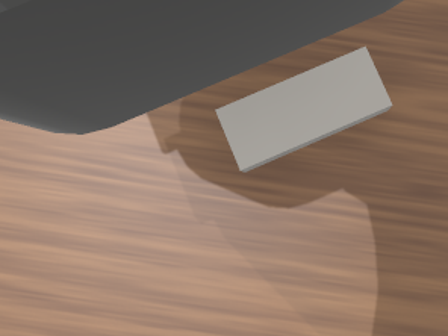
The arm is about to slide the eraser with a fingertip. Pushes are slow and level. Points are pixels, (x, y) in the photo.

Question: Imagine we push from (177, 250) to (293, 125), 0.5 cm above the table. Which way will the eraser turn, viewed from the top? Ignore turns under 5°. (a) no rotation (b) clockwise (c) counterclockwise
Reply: a
